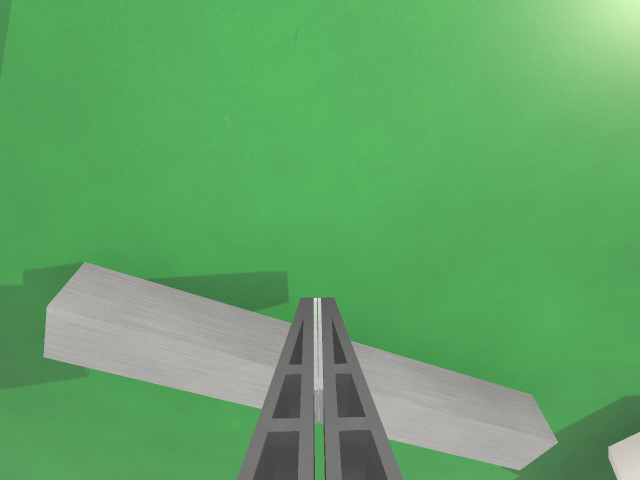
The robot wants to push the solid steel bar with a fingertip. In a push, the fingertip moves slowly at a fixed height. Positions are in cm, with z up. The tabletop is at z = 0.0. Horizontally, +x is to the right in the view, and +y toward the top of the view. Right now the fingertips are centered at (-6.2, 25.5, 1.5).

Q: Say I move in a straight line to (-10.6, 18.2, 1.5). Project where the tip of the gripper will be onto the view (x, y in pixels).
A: (206, 455)

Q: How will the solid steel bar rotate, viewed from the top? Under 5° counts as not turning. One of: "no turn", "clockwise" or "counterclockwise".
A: counterclockwise
